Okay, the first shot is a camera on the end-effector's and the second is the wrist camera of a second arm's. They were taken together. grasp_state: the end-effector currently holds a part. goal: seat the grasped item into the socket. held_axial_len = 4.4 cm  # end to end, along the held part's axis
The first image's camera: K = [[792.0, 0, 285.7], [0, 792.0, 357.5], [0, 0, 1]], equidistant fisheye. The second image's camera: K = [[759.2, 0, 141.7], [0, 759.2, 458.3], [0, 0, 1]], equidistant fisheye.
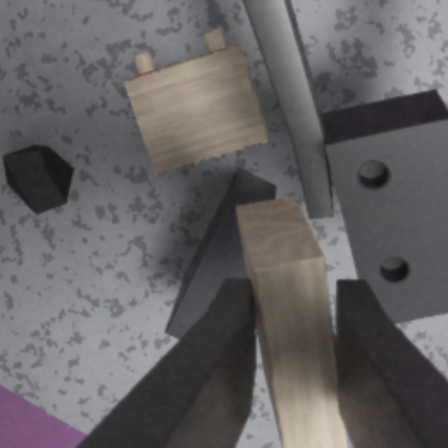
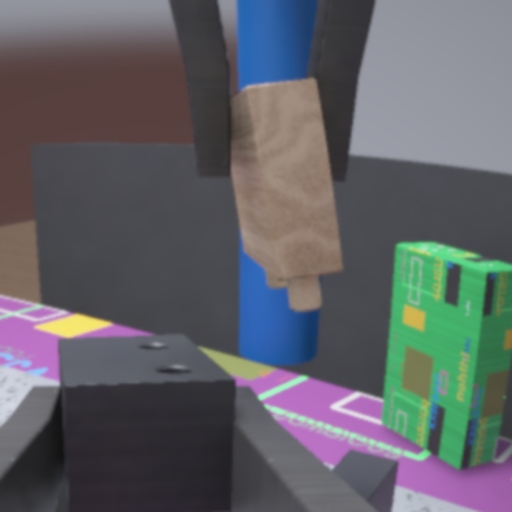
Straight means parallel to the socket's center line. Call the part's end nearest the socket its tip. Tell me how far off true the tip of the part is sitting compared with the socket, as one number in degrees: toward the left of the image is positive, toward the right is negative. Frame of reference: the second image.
-9°
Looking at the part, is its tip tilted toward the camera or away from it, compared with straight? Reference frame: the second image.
away
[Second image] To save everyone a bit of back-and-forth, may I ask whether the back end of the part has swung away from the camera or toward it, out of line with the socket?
Toward
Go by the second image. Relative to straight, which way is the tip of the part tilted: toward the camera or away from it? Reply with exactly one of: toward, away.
away
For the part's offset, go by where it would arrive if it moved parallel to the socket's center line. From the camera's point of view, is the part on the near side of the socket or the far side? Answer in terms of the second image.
The far side.
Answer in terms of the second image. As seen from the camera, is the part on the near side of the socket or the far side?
far
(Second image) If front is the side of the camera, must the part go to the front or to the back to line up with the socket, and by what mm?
To the front, 7.3 mm.
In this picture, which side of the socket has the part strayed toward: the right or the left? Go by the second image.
It has strayed toward the right.
